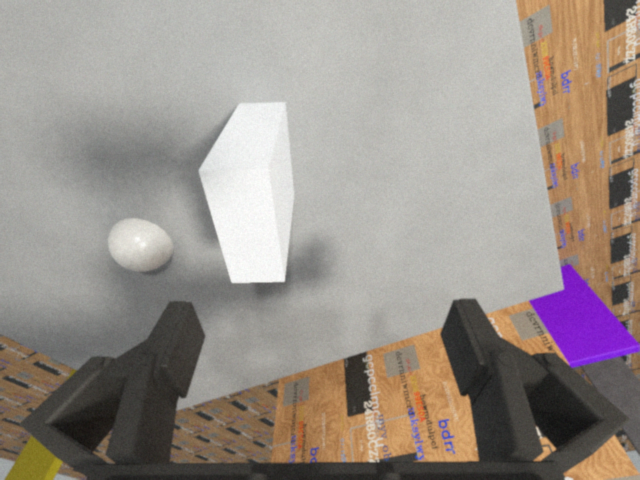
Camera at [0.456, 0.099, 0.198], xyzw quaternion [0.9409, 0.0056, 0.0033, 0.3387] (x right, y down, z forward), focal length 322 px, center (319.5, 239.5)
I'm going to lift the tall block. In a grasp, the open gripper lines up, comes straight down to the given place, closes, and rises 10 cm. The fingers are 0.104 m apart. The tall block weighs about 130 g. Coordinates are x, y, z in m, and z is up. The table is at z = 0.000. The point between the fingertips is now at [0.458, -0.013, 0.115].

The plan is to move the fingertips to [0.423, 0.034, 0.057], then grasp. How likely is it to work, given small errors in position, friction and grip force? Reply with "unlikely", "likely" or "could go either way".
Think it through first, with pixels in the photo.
Open fingertips: [134, 155] and [357, 152]
Their height above the table: 0.057 m
Way in: clear.
The fingers overlap it by 0.027 m from their tips.
Width at the pads: 0.027 m
Once gripped, the pads press on it head-on.
Weight: about 130 g
Center of mass: [260, 186], 0.026 m horizontally from the middle of where it's gripped
The pads can hold that.
Answer: likely
